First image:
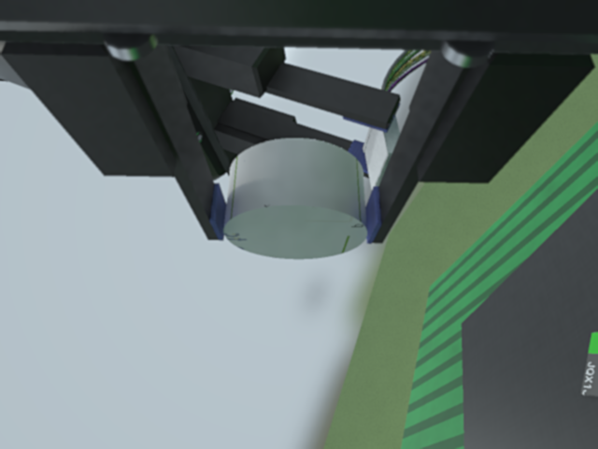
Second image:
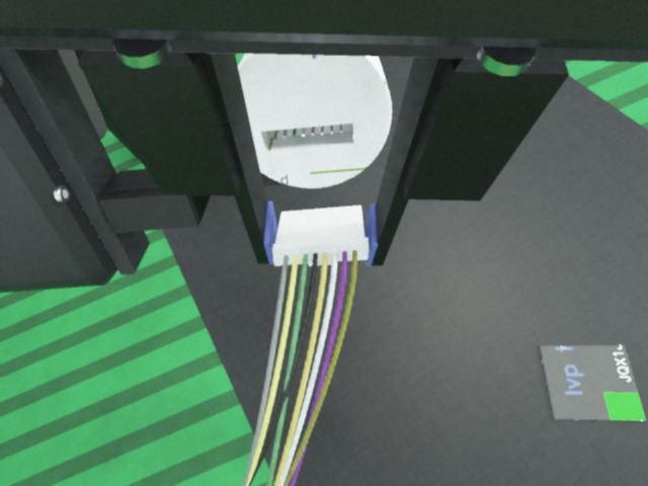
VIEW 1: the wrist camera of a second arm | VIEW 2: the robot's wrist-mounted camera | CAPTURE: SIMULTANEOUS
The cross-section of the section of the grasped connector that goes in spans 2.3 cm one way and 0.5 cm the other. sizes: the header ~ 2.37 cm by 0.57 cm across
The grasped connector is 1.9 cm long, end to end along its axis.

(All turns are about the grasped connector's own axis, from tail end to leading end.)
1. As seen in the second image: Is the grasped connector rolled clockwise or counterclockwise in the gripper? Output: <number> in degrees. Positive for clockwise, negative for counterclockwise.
-7.1
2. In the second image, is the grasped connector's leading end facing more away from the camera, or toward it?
Away
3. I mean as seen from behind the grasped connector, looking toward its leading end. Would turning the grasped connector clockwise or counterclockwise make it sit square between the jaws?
Clockwise
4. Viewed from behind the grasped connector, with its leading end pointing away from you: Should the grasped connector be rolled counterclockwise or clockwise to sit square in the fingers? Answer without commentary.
Clockwise
